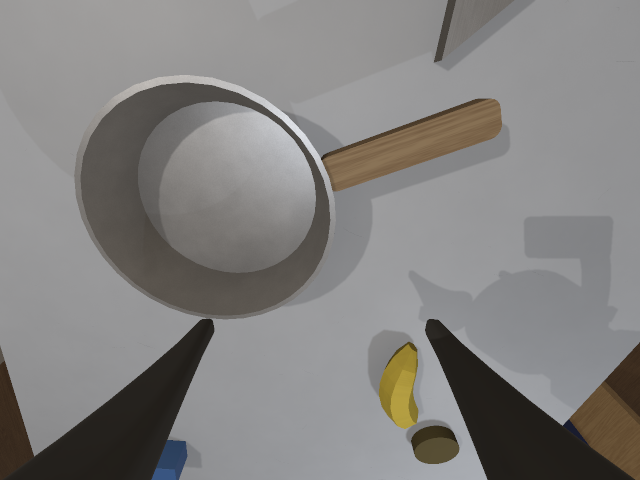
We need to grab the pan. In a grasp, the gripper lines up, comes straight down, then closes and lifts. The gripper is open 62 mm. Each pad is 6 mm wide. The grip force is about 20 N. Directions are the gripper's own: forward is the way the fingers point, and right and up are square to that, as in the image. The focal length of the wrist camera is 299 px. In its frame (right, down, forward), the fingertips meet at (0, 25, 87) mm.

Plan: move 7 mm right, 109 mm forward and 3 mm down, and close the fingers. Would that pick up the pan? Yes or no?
No

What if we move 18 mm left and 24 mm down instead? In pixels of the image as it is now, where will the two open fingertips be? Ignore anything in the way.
(169, 382) and (358, 382)

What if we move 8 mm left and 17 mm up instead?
(176, 277) and (407, 277)

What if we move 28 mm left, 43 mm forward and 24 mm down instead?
(190, 301) and (325, 301)

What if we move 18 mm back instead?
(190, 376) and (449, 377)

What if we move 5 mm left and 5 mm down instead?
(199, 337) and (406, 338)

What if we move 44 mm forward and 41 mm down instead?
(255, 329) and (384, 329)

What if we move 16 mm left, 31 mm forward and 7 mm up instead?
(193, 253) and (358, 253)
